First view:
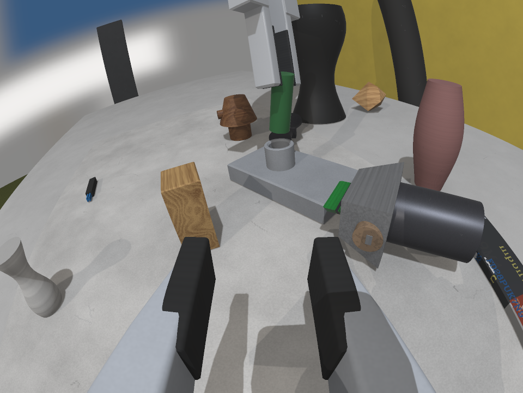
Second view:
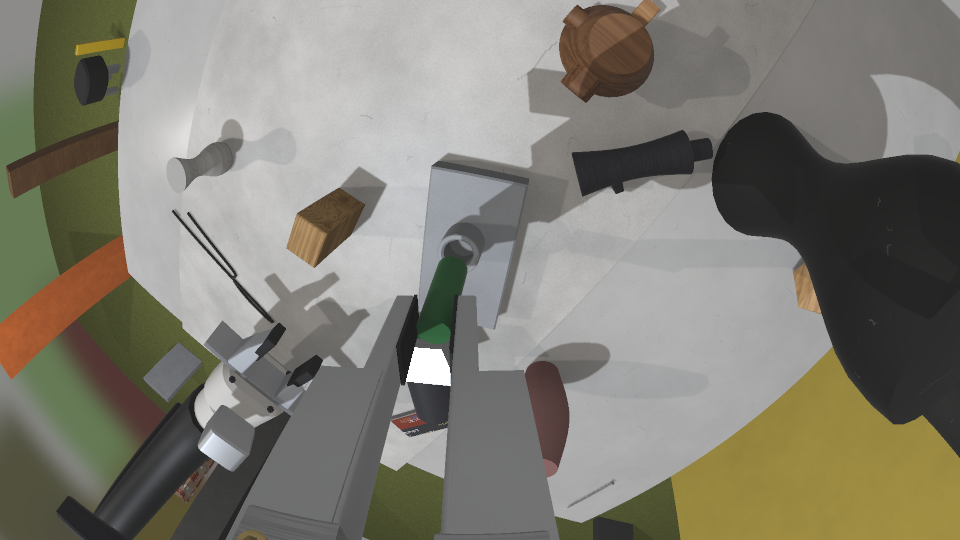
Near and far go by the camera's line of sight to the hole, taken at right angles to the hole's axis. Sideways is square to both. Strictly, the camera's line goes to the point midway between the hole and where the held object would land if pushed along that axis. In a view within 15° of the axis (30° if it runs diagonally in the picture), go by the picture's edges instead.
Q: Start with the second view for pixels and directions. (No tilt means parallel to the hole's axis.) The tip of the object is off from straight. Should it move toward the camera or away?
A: away

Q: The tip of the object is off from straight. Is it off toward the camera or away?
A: toward

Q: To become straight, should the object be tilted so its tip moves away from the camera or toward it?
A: It should be tilted so its tip moves away from the camera.

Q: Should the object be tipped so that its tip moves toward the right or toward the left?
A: Its tip should move toward the right.

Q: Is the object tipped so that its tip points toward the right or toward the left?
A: Its tip points toward the left.

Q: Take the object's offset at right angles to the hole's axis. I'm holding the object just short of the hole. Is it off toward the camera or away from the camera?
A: It's off away from the camera.
